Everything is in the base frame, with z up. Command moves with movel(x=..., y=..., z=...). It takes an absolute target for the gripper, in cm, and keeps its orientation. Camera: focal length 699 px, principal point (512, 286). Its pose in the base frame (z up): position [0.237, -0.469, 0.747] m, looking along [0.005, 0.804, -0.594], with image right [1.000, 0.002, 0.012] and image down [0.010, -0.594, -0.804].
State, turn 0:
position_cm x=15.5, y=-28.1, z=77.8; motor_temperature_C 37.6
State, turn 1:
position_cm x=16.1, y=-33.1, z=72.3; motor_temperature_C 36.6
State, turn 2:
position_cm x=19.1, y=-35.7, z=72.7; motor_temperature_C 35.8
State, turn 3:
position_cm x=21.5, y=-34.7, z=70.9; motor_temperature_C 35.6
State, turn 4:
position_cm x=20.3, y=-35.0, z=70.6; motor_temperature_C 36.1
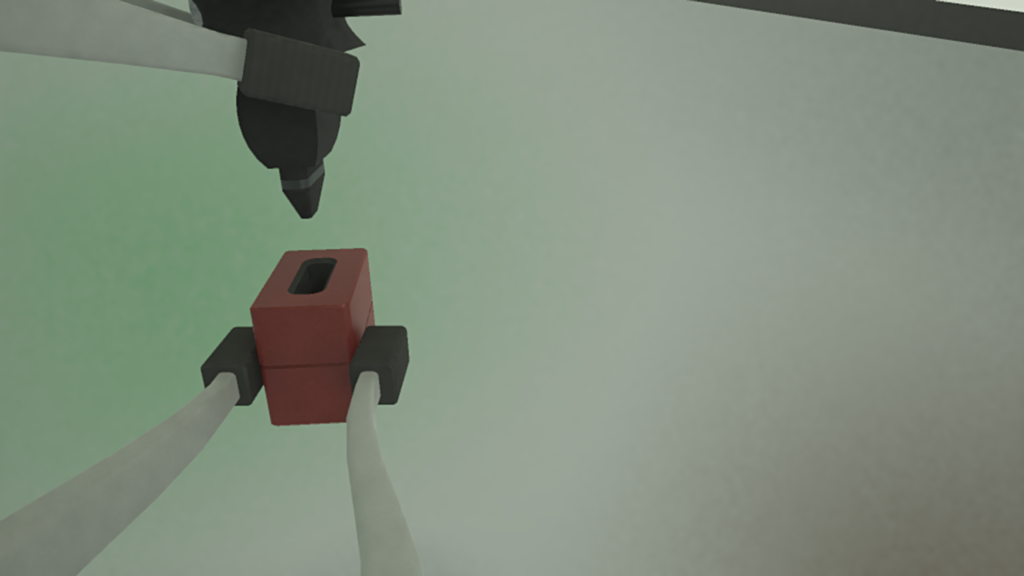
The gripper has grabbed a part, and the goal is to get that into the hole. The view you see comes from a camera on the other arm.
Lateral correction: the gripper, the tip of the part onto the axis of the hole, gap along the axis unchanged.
movel(x=20.3, y=-35.3, z=70.7)
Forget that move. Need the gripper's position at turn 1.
x=16.1, y=-33.1, z=72.3
